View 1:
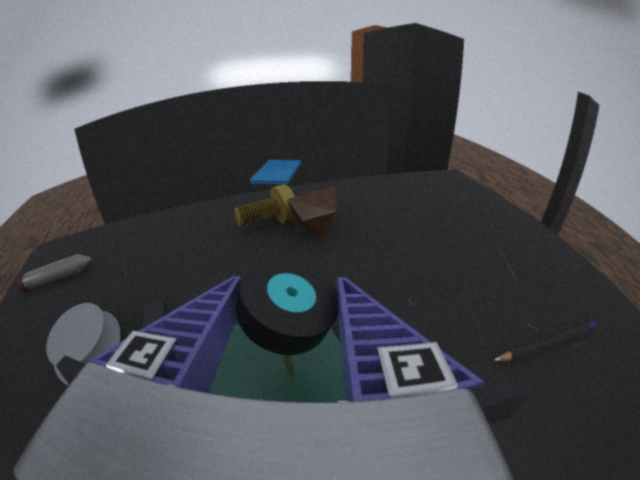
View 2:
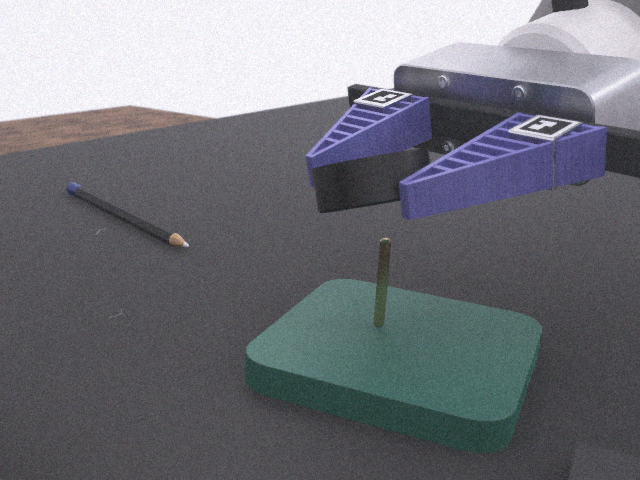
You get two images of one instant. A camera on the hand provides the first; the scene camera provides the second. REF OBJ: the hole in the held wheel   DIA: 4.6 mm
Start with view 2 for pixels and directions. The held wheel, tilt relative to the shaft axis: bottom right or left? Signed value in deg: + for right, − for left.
14
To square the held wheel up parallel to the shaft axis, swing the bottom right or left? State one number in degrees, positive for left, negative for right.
14
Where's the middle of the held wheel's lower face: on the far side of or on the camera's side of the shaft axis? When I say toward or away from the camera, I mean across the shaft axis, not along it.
Camera's side
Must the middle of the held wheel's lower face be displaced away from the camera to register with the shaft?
Yes
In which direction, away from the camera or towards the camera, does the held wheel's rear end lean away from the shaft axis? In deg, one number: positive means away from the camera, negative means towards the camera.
14
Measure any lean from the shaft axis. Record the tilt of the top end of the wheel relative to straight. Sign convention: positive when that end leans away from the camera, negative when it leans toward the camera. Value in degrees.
14°
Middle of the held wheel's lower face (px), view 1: (282, 314)
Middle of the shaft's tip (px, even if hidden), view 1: (284, 343)
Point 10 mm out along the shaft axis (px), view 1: (282, 330)
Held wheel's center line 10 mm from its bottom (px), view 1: (288, 299)
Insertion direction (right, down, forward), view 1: [0.00, 0.81, 0.58]
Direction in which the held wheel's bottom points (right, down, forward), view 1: [-0.34, 0.77, 0.55]
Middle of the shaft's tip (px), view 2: (385, 238)
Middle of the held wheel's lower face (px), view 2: (376, 203)
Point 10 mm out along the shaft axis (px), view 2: (388, 210)
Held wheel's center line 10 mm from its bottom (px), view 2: (371, 173)
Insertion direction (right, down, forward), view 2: [-0.05, 0.95, 0.31]
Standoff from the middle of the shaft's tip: 13.4 mm
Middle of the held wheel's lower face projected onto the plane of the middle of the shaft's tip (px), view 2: (373, 241)
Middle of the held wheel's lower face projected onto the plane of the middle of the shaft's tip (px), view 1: (285, 332)
